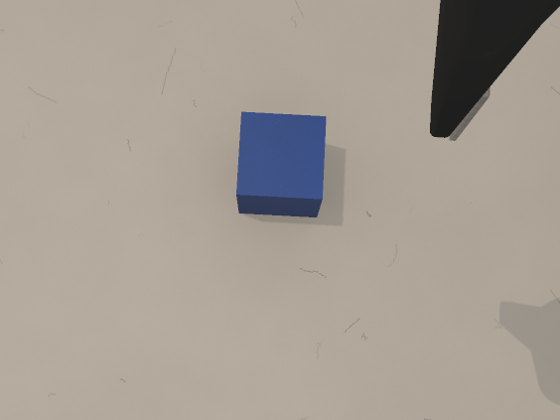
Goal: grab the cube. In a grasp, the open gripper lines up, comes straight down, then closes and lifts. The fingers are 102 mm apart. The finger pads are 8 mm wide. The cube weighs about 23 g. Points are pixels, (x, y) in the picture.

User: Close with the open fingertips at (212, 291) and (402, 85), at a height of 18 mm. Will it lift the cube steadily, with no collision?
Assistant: No.
